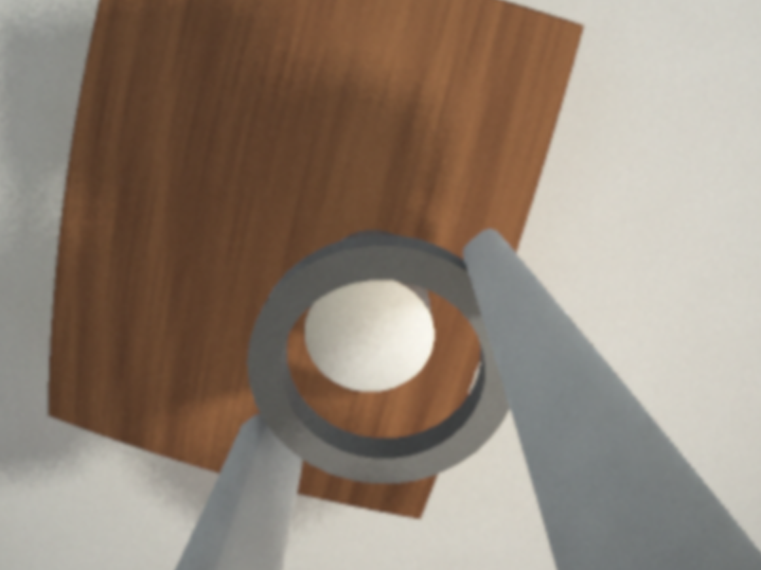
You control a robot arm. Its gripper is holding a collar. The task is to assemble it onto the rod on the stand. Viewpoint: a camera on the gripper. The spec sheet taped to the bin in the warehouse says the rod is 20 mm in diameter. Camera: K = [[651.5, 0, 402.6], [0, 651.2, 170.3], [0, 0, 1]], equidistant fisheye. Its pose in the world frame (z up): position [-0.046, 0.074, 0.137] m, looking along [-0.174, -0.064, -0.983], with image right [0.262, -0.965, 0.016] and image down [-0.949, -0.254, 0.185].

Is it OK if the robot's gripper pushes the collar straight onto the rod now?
Yes. It's lined up and straight, so slide it straight on.

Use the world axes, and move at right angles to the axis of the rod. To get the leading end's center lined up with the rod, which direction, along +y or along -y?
+y

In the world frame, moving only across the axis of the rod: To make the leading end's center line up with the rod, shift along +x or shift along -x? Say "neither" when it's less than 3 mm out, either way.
neither

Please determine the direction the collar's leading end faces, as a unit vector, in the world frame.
[-0.01, -0.01, -1.00]

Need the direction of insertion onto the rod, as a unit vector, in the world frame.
[0.00, 0.00, -1.00]
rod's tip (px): (368, 336)
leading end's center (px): (383, 357)
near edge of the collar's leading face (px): (390, 234)
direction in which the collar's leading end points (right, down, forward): [-0.01, -0.18, 0.98]
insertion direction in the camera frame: [-0.02, -0.18, 0.98]
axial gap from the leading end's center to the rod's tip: 2.5 mm
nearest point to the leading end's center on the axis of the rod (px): (368, 343)
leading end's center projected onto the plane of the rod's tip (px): (383, 350)
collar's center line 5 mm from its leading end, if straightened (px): (383, 373)
